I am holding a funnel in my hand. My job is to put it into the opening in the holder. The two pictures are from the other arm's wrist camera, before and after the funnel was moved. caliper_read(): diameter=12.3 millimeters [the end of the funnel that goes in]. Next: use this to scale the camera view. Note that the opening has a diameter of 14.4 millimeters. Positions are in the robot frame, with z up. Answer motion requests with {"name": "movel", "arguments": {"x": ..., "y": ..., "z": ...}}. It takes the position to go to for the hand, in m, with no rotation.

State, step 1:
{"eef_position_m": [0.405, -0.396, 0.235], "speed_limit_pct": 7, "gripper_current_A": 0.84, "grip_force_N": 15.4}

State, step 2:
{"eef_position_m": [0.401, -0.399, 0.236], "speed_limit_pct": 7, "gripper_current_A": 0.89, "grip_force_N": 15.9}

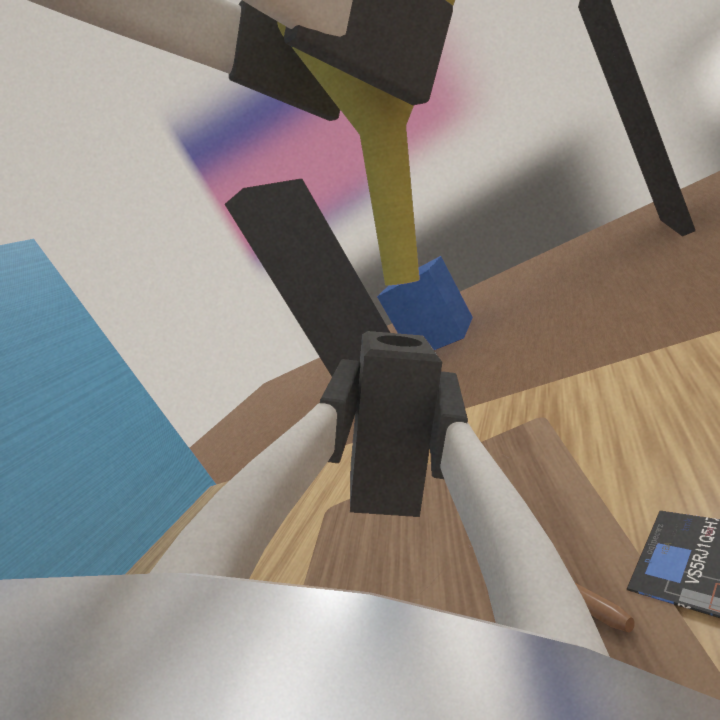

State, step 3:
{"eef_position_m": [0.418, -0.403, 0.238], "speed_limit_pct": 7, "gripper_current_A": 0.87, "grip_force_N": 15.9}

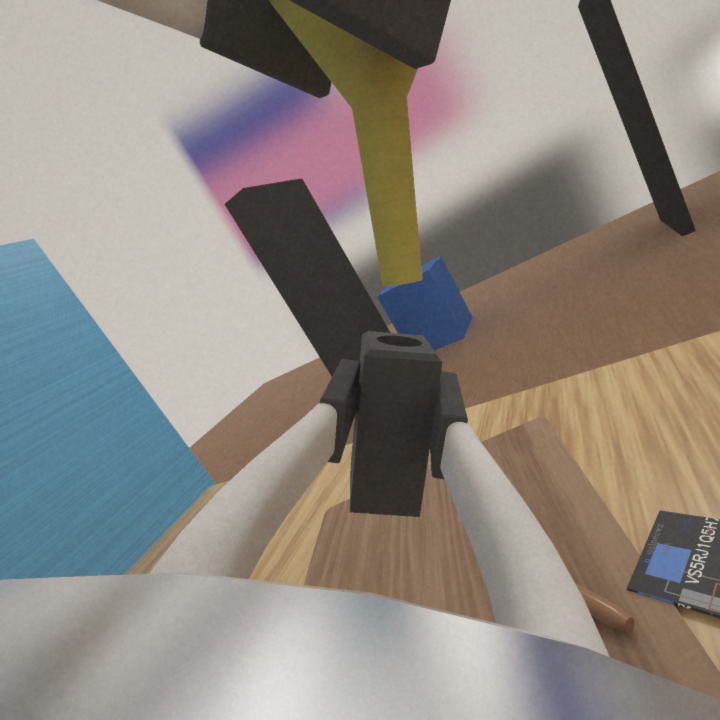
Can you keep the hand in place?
{"name": "movel", "arguments": {"x": 0.418, "y": -0.403, "z": 0.238}}
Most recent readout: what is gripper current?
0.87 A
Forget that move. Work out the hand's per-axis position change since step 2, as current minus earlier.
[0.017, -0.004, 0.002]
